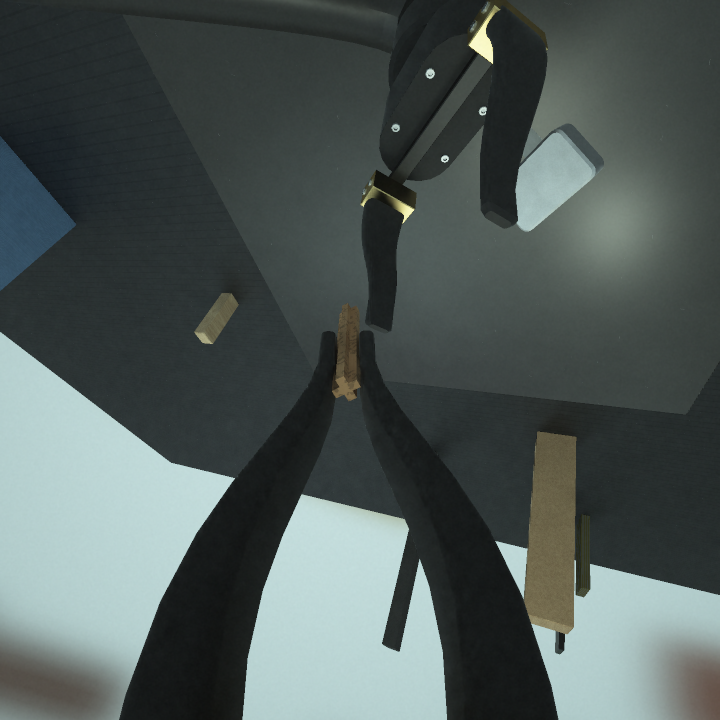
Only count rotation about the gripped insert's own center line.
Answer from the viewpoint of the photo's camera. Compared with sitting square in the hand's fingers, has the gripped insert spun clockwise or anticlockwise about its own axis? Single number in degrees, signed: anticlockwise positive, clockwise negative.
27

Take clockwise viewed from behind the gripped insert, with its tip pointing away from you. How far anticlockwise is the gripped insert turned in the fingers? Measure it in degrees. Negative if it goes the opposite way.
27

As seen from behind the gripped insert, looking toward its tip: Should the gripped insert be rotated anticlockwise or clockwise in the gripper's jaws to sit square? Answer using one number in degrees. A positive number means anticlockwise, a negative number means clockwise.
-27

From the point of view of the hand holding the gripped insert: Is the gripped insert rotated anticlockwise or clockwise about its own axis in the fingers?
Anticlockwise
